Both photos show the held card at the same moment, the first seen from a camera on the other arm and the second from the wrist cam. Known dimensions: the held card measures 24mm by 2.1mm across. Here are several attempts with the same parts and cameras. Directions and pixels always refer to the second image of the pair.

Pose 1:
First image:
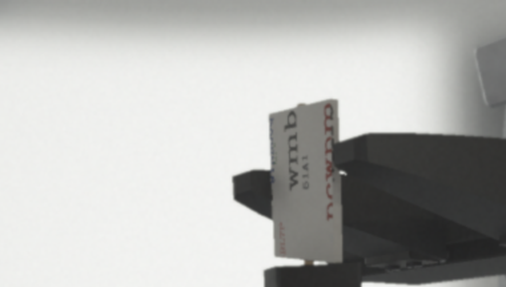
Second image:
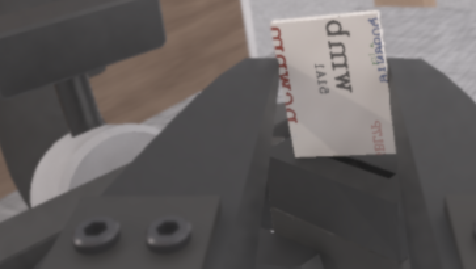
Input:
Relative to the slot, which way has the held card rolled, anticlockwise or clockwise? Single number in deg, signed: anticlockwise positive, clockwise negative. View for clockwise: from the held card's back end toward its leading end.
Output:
25

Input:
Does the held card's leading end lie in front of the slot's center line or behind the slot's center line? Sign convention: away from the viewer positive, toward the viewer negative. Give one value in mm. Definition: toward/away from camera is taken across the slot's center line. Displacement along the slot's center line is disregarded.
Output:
0.2

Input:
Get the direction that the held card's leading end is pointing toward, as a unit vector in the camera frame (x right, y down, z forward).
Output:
[0.15, 0.96, 0.23]

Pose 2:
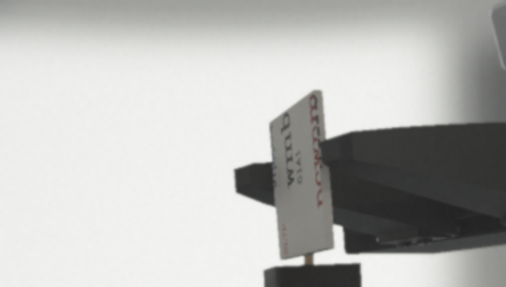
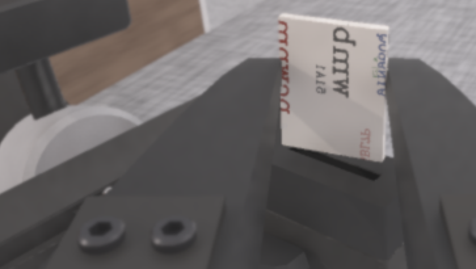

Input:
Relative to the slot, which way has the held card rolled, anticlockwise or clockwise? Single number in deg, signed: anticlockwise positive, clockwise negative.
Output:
18

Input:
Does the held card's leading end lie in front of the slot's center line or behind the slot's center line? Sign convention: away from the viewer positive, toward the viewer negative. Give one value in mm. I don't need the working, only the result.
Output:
0.1

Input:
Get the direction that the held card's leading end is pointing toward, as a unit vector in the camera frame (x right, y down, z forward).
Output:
[-0.01, 0.93, 0.36]

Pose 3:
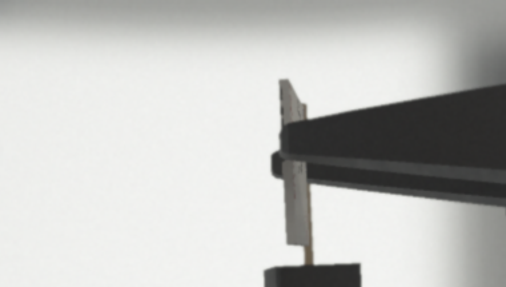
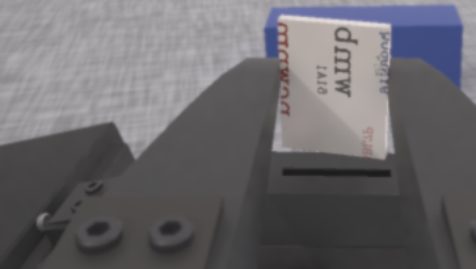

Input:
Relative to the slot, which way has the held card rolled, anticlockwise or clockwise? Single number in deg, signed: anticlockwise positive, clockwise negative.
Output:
-14

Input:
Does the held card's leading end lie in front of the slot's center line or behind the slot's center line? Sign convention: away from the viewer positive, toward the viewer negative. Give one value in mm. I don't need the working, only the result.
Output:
1.6

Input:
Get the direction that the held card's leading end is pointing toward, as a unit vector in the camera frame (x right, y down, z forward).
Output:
[-0.01, 0.93, 0.36]

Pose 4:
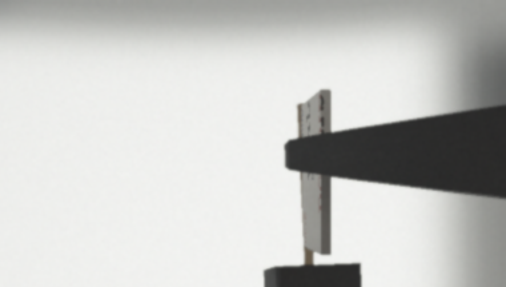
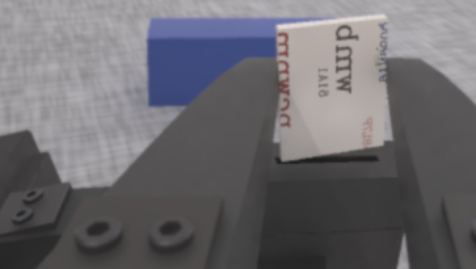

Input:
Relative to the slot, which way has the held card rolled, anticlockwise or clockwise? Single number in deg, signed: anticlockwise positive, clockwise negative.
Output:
2

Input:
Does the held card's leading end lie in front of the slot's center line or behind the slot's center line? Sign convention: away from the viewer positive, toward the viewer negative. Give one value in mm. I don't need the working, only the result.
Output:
-2.1

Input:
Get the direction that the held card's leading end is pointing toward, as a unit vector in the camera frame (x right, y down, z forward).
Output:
[-0.01, 0.93, 0.36]
